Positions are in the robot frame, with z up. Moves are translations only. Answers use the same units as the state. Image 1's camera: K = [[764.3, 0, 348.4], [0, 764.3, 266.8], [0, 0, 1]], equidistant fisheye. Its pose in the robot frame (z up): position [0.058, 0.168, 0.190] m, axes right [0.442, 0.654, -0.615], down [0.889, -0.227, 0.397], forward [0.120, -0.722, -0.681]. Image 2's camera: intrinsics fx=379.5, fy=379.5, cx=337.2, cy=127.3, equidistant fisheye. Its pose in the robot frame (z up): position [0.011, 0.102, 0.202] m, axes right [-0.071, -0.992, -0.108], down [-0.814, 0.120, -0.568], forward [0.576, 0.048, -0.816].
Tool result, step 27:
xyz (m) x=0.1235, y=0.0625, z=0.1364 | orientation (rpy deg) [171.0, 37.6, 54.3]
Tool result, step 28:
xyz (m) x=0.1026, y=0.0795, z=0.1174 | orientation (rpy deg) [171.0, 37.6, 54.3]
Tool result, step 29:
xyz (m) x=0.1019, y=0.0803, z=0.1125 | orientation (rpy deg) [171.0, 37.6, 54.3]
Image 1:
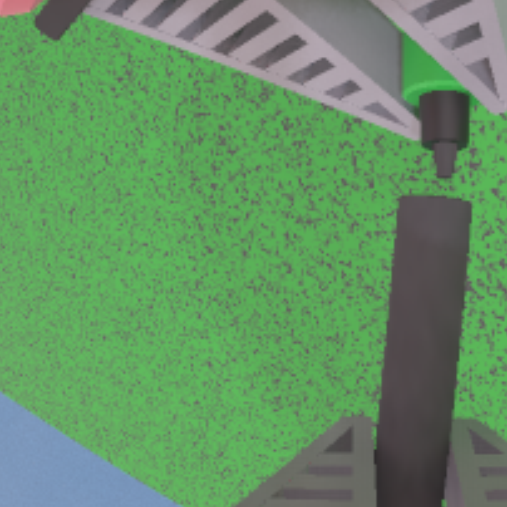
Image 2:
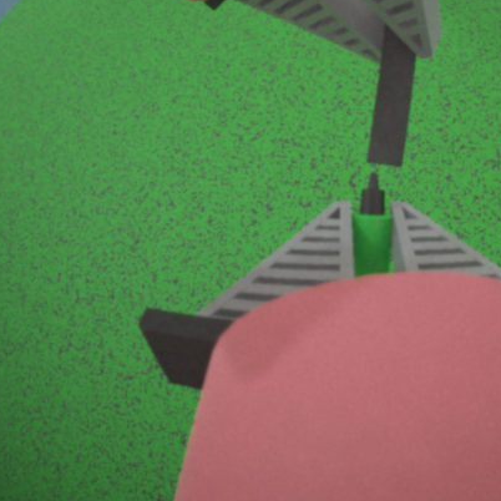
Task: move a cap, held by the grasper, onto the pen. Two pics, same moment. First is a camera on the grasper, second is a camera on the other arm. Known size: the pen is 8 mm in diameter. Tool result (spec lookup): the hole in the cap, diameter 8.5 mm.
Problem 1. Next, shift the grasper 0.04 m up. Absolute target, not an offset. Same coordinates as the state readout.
x=0.1019, y=0.0803, z=0.1525
